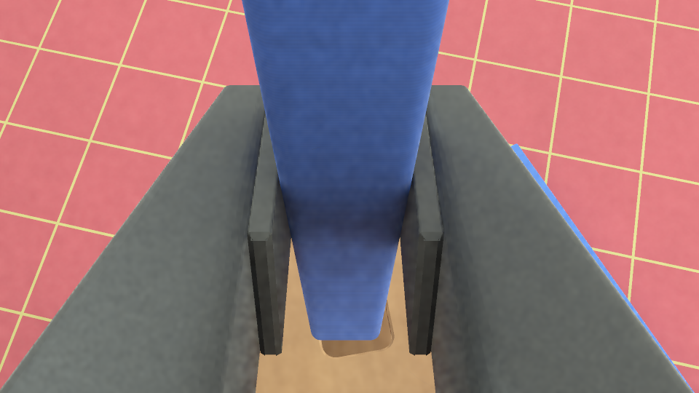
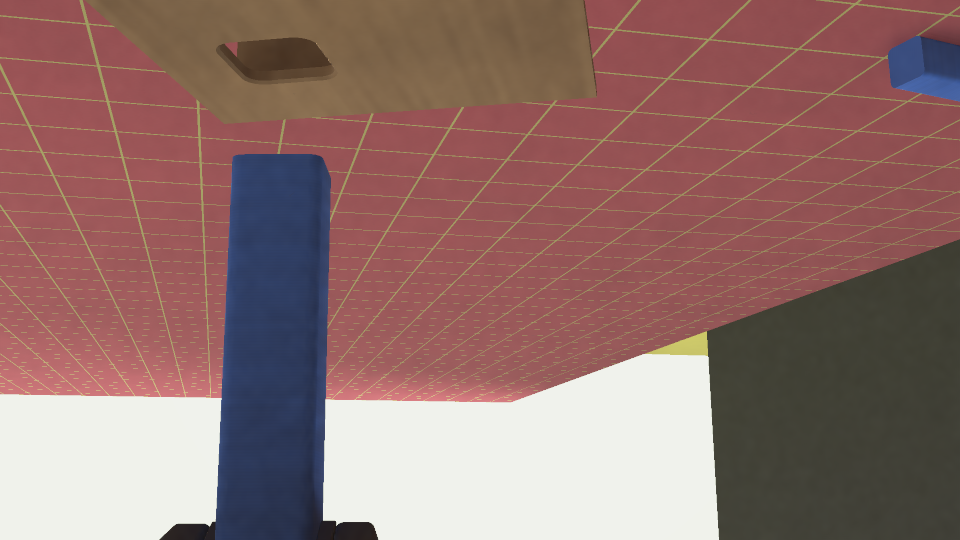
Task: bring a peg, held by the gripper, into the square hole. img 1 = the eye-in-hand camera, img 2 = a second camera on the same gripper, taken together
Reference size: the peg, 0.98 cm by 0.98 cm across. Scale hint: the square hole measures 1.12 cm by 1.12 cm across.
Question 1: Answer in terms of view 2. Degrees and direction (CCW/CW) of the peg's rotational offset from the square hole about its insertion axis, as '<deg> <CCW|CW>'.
10 CW
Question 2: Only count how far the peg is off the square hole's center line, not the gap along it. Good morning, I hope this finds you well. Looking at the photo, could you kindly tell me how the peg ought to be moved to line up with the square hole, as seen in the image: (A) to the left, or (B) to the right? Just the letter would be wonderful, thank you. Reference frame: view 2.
A
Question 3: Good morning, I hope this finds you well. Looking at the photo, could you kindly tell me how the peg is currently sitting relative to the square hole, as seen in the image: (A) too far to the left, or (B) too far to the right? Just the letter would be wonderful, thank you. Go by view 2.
B
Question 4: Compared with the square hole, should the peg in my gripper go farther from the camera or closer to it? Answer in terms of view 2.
It should go farther from the camera.
